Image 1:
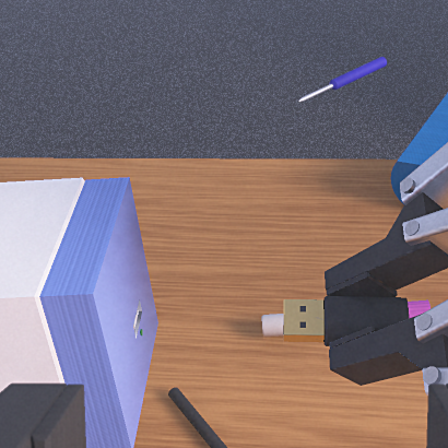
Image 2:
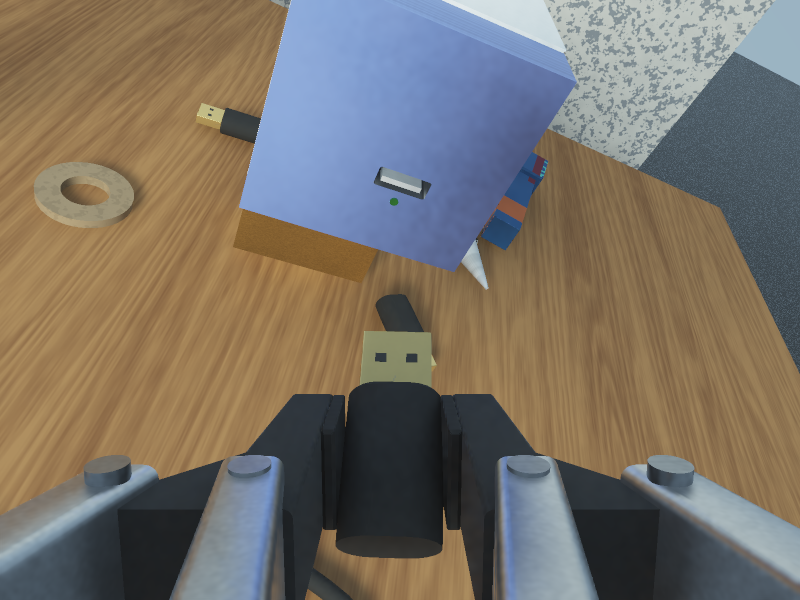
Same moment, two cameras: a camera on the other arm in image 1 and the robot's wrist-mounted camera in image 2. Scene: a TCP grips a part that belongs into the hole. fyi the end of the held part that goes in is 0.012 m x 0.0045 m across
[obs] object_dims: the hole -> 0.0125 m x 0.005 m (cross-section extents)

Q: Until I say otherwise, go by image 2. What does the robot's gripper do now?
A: Swing the part's tail end 4.6° nearer to the camera, pivoting on its tip. Turn it 21.9° clockwise, as seen from its tail end. Shift the part 1.0 mm to the right and 3.3 mm nearer to the camera. Then guide it straight in.
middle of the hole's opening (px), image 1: [137, 318]
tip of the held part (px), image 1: [283, 320]
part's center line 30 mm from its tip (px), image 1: [385, 322]
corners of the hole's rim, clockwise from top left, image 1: [139, 299], [142, 311], [136, 339], [133, 325]
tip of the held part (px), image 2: [397, 338]
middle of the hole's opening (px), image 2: [402, 183]
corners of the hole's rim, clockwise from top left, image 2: [380, 166], [432, 183], [423, 200], [372, 183]
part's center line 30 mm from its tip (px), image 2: [390, 504]
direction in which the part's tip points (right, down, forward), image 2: [0.03, -0.77, 0.63]
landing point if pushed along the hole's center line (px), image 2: [398, 195]
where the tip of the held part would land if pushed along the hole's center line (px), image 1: [139, 327]
